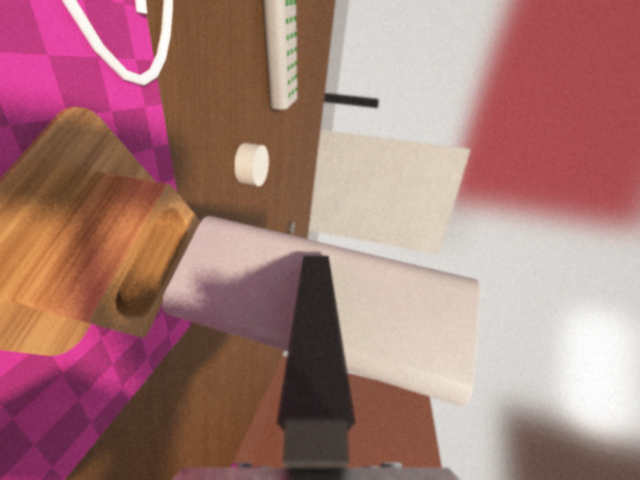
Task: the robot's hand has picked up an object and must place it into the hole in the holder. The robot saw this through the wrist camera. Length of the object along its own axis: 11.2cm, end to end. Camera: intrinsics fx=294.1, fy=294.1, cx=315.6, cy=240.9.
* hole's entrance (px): (156, 261)
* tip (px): (193, 263)
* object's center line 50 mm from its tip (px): (303, 294)
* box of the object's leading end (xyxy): [162, 216, 218, 315]
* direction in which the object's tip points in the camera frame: [-0.96, -0.23, 0.18]
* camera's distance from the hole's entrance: 14.0 cm
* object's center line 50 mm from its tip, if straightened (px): (305, 288)
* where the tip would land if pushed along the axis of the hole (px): (166, 258)
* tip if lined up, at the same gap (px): (184, 267)
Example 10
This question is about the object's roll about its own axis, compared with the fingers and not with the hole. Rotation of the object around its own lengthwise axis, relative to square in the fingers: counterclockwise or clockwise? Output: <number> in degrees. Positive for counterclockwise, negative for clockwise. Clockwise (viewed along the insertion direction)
14
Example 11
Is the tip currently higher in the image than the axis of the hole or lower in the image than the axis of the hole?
higher
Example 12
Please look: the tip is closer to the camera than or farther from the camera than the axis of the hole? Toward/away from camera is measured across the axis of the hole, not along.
farther
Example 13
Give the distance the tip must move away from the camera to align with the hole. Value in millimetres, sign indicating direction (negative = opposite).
-5.7
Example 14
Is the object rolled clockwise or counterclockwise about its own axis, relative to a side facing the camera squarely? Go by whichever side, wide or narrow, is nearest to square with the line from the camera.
clockwise
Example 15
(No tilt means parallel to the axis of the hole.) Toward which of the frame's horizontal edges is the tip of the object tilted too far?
Toward the top edge
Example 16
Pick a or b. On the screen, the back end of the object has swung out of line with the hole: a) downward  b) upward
a
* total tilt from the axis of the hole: 3°
